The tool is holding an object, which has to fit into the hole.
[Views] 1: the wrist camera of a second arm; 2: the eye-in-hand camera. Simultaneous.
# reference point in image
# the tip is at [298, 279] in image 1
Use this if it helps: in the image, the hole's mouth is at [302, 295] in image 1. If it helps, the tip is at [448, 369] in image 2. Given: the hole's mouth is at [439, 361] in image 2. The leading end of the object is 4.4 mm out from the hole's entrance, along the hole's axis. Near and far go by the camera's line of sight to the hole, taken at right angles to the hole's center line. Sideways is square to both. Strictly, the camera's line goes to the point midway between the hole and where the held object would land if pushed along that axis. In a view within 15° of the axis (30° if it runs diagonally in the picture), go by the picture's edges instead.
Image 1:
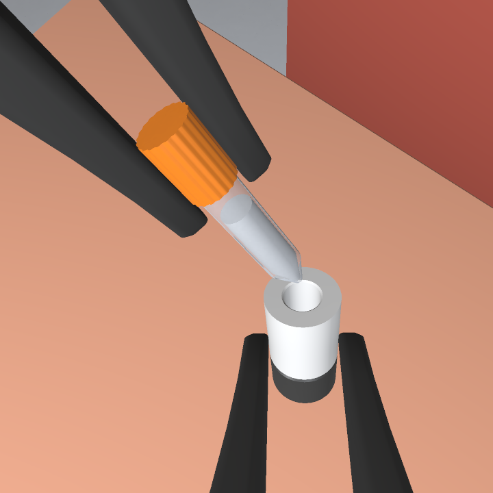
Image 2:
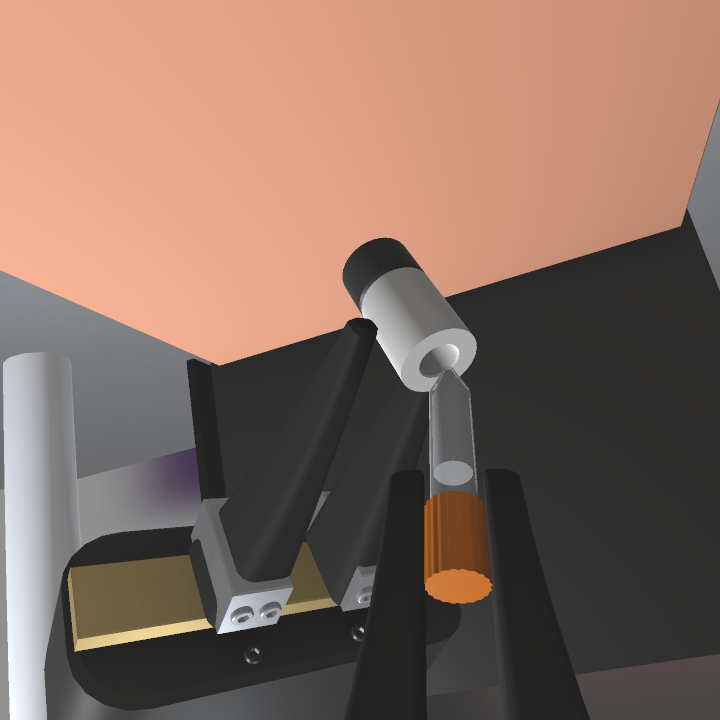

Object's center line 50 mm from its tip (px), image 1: [162, 126]
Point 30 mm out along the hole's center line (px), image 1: [300, 196]
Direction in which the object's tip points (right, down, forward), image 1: [0.51, 0.54, 0.67]
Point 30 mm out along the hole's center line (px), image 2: [510, 464]
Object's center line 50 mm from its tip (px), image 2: [458, 585]
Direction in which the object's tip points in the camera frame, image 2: [0.06, -0.66, 0.75]
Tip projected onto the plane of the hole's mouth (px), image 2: [439, 356]
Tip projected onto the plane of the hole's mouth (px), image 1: [298, 291]

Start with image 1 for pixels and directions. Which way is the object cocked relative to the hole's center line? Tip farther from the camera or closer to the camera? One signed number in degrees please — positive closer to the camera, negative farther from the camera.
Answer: -8.6

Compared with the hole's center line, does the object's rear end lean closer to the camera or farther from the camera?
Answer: Closer

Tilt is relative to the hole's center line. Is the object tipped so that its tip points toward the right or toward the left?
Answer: Its tip points toward the right.

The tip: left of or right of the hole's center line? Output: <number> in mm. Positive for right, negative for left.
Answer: -0.8

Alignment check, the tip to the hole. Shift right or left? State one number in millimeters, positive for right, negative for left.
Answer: 0.8

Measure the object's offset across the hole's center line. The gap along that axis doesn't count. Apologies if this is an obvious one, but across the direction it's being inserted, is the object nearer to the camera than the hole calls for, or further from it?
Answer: further
